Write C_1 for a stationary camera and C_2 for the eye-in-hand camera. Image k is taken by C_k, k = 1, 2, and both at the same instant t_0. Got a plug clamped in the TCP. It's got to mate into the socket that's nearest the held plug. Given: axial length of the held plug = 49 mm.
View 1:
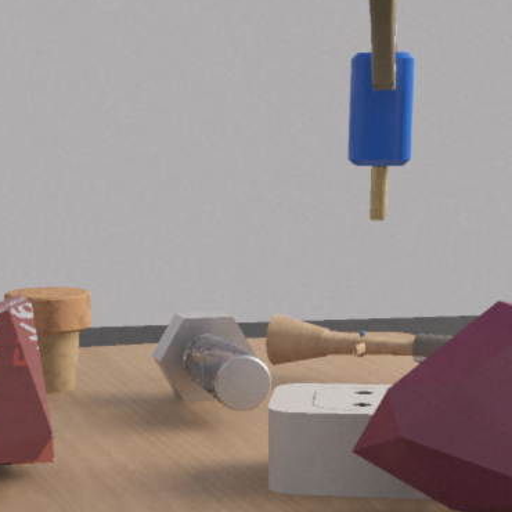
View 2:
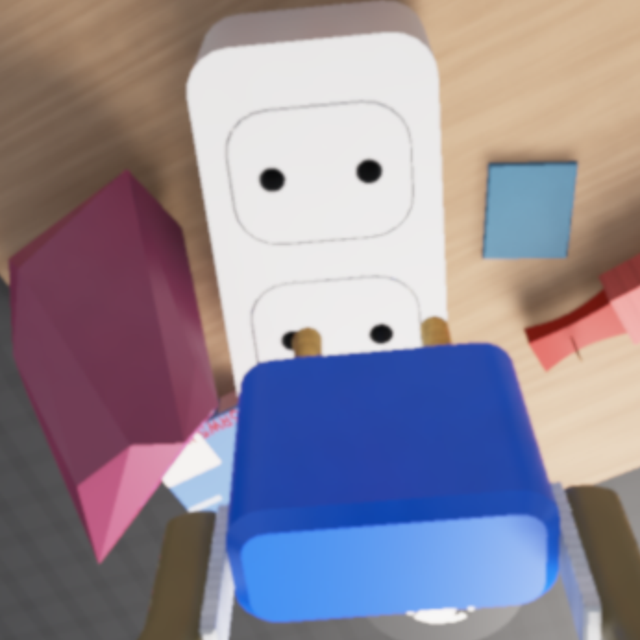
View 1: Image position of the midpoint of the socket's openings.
(363, 398)
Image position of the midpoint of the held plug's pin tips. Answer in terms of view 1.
(377, 217)
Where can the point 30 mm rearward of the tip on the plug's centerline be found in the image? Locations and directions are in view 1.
(381, 115)
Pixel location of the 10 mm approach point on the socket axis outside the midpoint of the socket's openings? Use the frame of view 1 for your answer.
(363, 365)
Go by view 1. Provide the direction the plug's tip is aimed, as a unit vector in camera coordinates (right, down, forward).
[0.01, 0.99, 0.15]
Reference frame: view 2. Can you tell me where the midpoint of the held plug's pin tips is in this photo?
(370, 331)
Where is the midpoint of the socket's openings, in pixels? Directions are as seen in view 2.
(320, 175)
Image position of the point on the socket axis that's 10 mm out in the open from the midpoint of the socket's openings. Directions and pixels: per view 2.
(320, 196)
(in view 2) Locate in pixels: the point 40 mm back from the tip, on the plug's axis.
(389, 516)
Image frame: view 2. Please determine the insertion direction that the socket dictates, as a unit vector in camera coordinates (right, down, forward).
[0.01, -0.52, 0.86]
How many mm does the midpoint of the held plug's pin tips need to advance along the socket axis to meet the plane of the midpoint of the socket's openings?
53.4 mm
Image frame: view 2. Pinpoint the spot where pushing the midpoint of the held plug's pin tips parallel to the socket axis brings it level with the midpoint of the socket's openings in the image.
(360, 188)
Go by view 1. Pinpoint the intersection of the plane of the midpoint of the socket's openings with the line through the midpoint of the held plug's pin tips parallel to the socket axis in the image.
(376, 394)
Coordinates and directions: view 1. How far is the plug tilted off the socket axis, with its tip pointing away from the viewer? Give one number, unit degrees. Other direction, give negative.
-1
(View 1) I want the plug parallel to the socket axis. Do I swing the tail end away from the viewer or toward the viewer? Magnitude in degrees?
toward, 1°
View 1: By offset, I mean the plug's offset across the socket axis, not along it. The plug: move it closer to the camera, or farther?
Closer
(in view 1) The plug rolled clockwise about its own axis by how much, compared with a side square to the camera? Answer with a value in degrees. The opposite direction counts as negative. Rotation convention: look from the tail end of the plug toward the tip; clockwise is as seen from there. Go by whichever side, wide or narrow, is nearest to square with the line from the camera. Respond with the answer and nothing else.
1
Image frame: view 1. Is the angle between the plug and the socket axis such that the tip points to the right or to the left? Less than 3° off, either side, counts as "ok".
ok
